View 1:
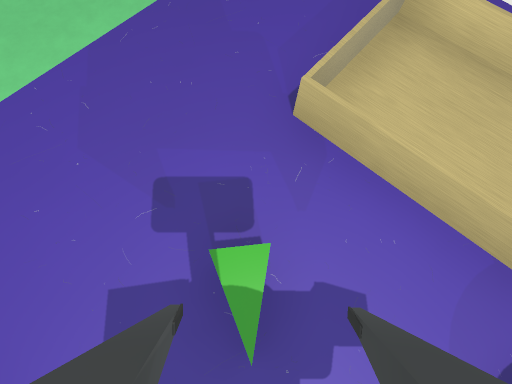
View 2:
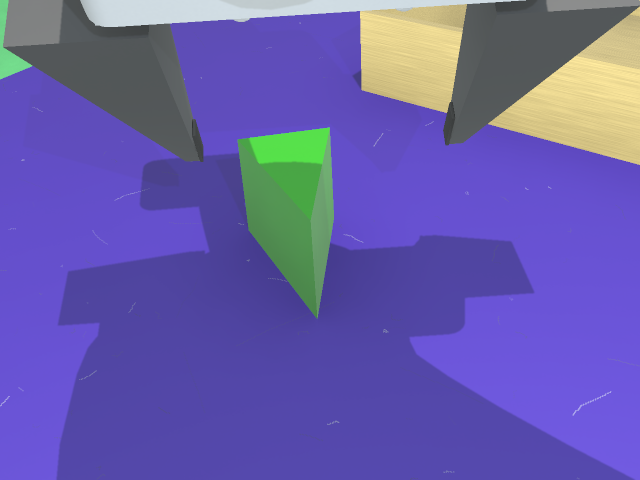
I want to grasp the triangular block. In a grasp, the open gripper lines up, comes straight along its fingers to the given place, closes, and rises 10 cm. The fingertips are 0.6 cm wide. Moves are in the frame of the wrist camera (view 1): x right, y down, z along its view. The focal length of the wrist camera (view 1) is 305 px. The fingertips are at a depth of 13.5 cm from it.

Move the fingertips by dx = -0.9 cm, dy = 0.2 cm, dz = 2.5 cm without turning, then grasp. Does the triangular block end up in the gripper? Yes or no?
Yes

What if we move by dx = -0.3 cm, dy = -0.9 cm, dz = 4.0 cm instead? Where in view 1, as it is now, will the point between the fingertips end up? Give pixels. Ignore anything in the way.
(257, 267)

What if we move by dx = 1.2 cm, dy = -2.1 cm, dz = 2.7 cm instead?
(286, 251)

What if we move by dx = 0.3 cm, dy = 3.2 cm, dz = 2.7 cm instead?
(269, 351)

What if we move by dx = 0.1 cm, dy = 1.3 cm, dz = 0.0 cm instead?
(268, 339)
